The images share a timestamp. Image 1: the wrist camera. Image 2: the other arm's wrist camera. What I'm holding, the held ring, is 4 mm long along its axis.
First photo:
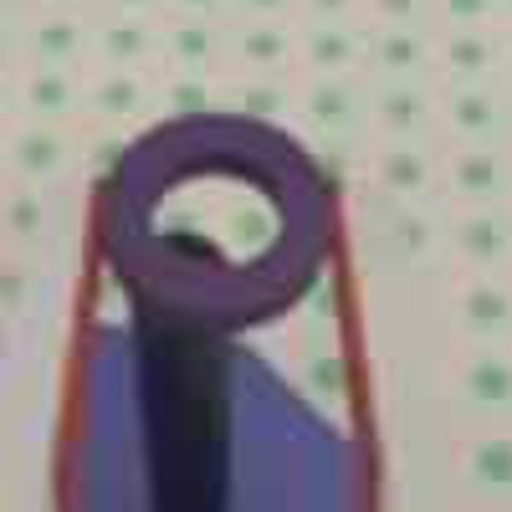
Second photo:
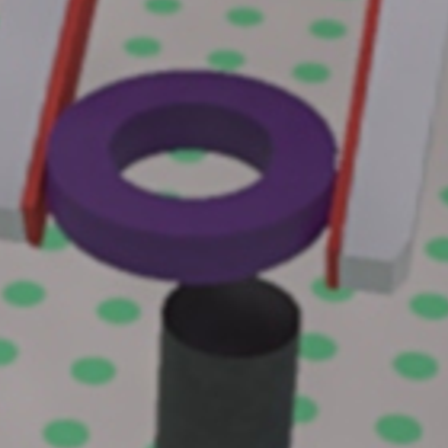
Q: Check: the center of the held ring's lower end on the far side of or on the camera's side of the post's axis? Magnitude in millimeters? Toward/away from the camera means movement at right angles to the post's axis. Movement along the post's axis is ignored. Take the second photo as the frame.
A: Far side, 0.8 mm
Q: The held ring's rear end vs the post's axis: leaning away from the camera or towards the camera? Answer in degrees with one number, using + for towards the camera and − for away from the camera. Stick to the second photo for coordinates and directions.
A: +1
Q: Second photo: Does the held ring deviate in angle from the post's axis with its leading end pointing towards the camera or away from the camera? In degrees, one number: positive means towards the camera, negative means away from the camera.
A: -1
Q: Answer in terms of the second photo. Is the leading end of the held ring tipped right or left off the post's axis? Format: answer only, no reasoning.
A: Right
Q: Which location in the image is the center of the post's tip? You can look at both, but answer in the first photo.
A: (179, 278)
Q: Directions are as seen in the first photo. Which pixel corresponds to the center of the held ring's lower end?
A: (215, 231)
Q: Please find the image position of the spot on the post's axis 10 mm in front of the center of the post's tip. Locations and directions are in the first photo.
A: (176, 220)
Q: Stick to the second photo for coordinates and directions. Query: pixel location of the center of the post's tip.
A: (231, 314)
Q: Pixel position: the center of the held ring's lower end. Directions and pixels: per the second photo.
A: (190, 198)
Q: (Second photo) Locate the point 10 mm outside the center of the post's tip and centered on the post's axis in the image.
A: (239, 192)
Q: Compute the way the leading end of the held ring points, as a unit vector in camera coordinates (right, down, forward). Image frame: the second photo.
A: [0.06, 0.81, 0.59]
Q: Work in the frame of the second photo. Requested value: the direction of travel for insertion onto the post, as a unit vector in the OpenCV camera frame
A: [0.02, 0.82, 0.57]
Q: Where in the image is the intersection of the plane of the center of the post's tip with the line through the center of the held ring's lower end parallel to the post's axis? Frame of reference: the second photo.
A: (184, 304)
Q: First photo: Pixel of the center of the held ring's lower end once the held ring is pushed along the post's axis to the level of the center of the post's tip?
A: (215, 281)
